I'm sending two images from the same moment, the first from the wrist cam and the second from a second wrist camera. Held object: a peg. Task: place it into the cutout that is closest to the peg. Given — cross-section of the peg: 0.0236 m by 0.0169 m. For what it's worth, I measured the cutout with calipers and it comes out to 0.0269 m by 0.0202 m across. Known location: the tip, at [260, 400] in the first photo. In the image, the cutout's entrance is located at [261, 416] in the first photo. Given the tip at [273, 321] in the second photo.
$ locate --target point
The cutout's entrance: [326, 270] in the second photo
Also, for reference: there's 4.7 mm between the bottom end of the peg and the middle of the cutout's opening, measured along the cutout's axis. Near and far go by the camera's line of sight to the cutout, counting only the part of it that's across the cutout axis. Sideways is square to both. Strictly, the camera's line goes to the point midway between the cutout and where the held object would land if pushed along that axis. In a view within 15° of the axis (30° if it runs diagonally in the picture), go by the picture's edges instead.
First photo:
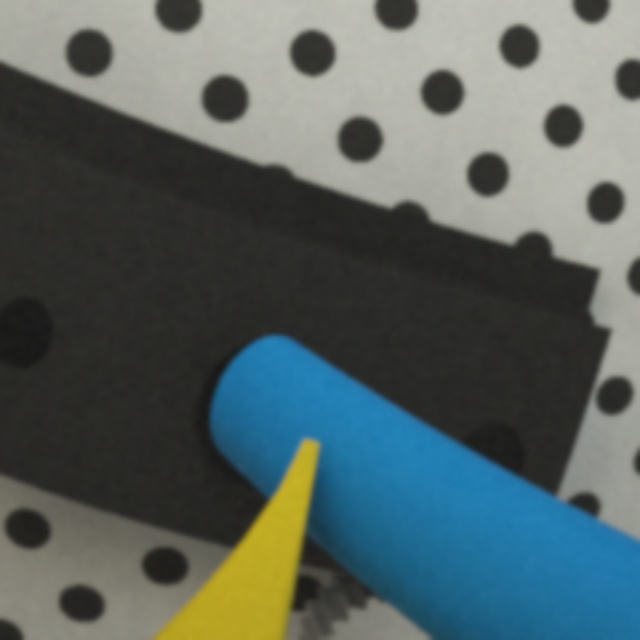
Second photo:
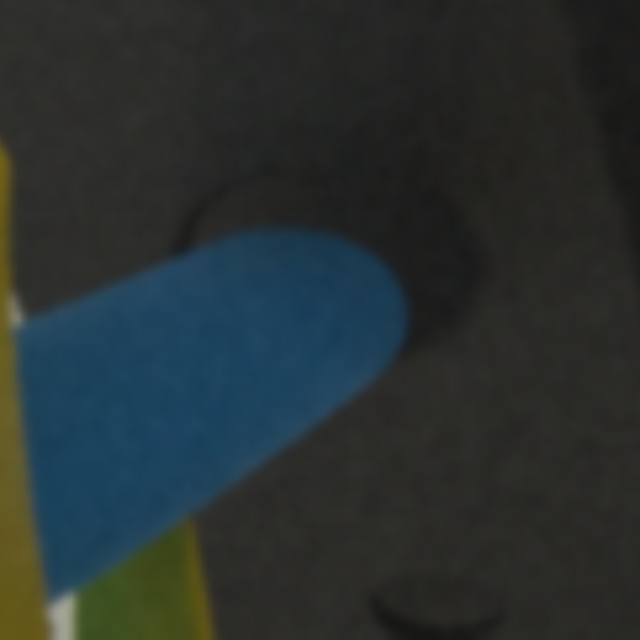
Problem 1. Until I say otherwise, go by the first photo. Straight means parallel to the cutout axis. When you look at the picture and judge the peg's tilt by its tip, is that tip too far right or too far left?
The tip is too far left.
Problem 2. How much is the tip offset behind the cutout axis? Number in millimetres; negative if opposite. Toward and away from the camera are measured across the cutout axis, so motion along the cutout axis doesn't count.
-4.2
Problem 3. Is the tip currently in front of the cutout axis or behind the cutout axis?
in front
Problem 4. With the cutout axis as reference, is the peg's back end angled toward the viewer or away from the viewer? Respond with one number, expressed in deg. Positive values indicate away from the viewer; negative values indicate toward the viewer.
15
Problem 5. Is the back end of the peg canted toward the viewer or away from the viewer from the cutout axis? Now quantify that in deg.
away, 15°
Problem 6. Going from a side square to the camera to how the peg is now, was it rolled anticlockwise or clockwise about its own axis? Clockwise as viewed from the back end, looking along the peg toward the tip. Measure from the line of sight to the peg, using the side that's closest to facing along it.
anticlockwise
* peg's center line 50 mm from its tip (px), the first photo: [446, 539]
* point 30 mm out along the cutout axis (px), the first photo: [288, 475]
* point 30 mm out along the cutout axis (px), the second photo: [207, 475]
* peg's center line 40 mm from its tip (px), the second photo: [57, 441]
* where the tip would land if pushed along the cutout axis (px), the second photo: [290, 292]
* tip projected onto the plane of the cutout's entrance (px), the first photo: [257, 392]
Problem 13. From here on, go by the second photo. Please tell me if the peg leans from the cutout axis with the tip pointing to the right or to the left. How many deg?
right, 12°
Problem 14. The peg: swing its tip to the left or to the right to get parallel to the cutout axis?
left
